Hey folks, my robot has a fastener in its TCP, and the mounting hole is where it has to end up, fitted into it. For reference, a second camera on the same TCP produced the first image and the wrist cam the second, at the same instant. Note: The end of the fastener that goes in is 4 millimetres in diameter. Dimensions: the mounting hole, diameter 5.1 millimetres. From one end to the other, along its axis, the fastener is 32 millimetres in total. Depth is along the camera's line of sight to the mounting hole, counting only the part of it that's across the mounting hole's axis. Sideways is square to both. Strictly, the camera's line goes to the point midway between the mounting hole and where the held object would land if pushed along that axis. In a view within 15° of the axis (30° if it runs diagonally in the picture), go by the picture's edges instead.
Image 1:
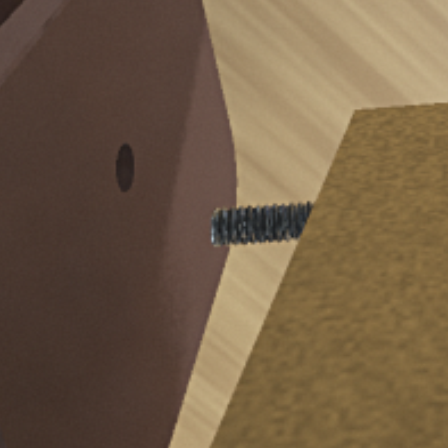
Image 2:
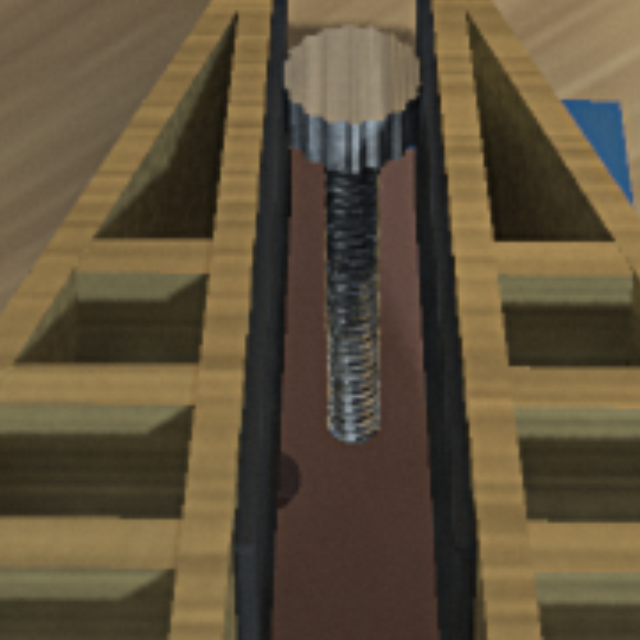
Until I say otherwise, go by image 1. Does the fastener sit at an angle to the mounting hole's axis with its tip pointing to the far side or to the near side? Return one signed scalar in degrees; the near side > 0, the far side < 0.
1
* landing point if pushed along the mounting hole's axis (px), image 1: (134, 236)
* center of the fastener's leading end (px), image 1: (214, 227)
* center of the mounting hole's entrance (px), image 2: (268, 480)
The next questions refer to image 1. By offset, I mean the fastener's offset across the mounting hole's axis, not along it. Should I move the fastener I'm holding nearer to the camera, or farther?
I should move it nearer.
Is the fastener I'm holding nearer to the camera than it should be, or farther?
It's farther than it should be.
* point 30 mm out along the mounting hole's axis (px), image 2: (241, 174)
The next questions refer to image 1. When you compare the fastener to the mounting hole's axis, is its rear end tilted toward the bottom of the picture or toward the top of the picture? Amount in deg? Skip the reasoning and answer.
down, 2 degrees
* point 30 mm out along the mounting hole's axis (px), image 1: (397, 136)
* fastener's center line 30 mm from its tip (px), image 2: (352, 94)
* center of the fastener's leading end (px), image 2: (353, 422)
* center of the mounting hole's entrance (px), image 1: (125, 167)
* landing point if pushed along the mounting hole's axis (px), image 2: (359, 509)
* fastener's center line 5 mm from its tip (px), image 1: (260, 224)
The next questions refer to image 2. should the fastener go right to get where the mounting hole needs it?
no
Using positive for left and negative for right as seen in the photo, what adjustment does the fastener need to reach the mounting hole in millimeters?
+6.8 mm
